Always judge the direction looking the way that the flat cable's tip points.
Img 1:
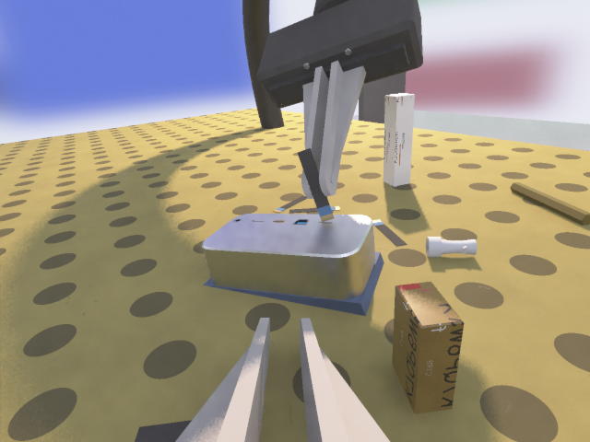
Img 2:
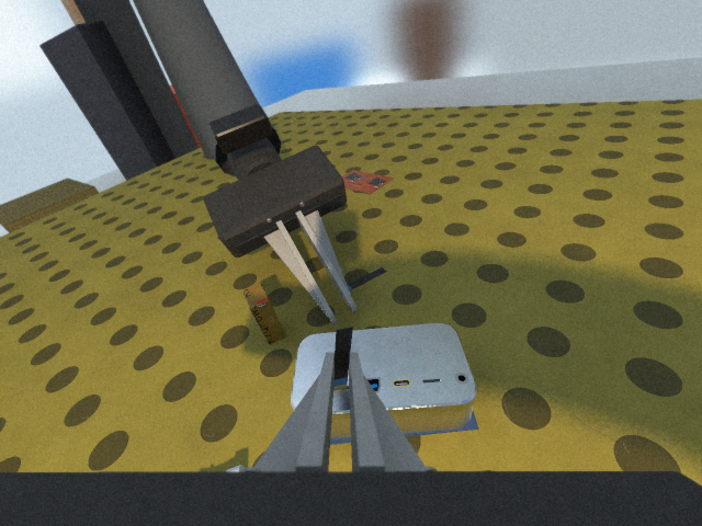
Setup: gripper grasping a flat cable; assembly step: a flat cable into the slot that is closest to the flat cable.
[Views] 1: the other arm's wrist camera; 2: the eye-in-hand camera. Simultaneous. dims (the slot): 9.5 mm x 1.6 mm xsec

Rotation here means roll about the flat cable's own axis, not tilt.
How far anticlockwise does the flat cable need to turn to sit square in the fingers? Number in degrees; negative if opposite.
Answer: -18

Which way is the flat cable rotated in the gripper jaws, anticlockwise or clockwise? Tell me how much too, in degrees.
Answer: 18° anticlockwise
